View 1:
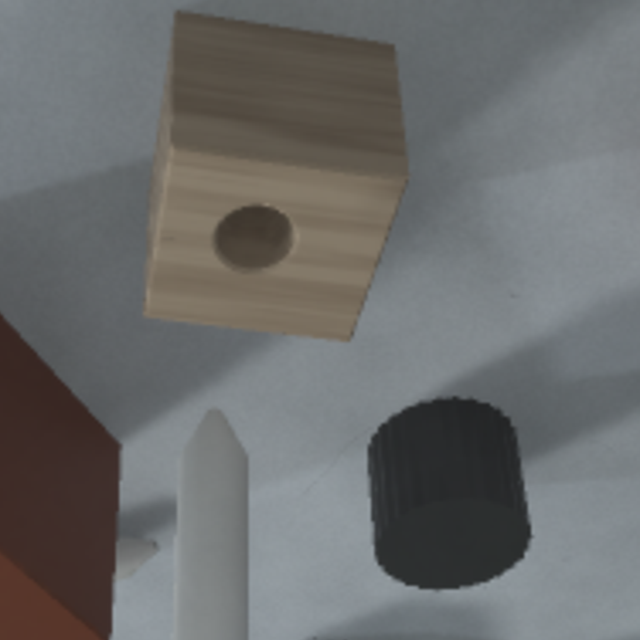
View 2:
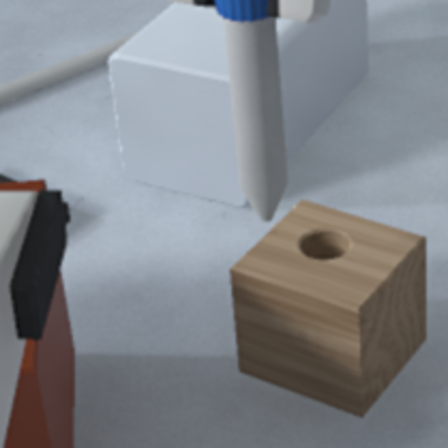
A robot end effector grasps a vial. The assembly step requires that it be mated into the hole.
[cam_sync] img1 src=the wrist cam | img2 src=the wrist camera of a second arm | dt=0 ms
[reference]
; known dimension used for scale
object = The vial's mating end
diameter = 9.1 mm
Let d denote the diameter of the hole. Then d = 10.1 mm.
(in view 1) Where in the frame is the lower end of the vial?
[214, 414]

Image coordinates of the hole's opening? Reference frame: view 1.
[255, 240]

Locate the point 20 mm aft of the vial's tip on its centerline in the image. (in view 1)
[212, 534]

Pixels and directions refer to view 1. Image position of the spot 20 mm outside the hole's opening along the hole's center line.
[257, 353]

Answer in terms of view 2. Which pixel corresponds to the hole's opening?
[324, 243]

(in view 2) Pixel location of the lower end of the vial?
[266, 218]

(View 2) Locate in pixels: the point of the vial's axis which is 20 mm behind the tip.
[259, 128]

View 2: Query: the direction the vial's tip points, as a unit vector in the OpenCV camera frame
[0.05, 0.83, 0.56]

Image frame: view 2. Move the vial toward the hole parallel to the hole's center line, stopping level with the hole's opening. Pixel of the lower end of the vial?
[271, 283]

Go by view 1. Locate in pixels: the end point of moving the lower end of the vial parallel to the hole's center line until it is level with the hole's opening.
[215, 331]

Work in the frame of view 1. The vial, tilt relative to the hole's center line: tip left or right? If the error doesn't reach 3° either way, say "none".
none

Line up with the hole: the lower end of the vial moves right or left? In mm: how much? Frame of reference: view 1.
Right, 5 mm

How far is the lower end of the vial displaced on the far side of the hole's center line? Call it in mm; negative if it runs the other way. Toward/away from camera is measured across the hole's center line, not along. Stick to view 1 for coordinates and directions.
+15

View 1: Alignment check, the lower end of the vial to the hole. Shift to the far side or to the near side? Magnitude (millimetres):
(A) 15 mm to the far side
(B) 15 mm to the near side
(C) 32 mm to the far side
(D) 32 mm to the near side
B

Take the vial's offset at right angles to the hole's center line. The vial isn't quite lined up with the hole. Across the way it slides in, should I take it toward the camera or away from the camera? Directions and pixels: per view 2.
away

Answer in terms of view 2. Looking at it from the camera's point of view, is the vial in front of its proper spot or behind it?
front
